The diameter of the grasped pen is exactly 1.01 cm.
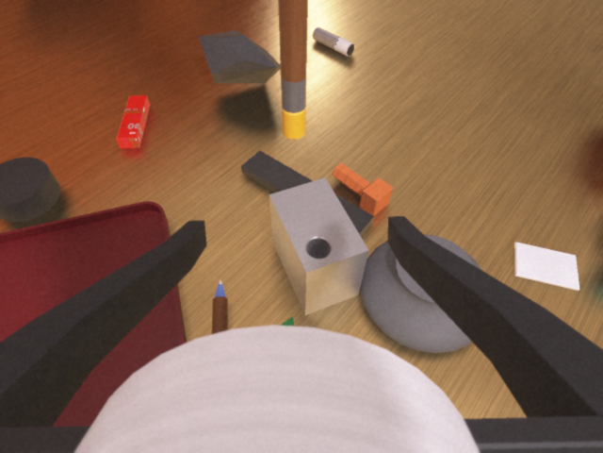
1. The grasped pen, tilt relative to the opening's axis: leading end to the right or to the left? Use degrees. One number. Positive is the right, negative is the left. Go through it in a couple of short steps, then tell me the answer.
Leading end at (293, 133)
50 mm back along its center line: (293, 19)
If it were straight, that would be at (292, 22)
The difference has a component of 0.6 px to the right
At about 2.89 px/mm, that's 0.6 / 2.89 = 0.2 mm
Its top leans asin(0.2 / 50) = 0° that way
Answer: 0
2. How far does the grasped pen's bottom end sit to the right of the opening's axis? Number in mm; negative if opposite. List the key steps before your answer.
Leading end at (293, 133), opening at (318, 247)
Gap along the axis ≈ 84.5 mm
Pushed straight in, it lands at (295, 242)
Its miss has a component of 23.3 px to the left
Scale that way ≈ 1.69 px/mm
Offset = 23.3 / 1.69 = 13.8 mm
Answer: -13.8
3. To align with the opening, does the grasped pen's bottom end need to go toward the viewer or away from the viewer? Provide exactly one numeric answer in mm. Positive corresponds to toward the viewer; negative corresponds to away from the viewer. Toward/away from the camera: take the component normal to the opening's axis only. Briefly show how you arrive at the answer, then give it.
Leading end at (293, 133), opening at (318, 247)
Gap along the axis ≈ 84.5 mm
Pushed straight in, it lands at (295, 242)
Its miss has a component of 4.7 px away from the viewer
Scale that way ≈ 1.41 px/mm
Offset = 4.7 / 1.41 = 3.3 mm
Answer: 3.3
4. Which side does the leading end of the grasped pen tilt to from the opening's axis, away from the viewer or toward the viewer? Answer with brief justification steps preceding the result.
If it were straight, the grasped pen would be seen about 49° from end-on
It's seen about 51° from end-on
Its top leans 51 - 49 = 2° away from the viewer, so its leading end points toward the viewer
Answer: Toward
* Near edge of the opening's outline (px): (318, 257)
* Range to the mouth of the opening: 25.4 cm
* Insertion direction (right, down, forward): [-0.01, 0.60, 0.80]
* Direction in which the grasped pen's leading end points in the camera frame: [-0.02, 0.63, 0.78]
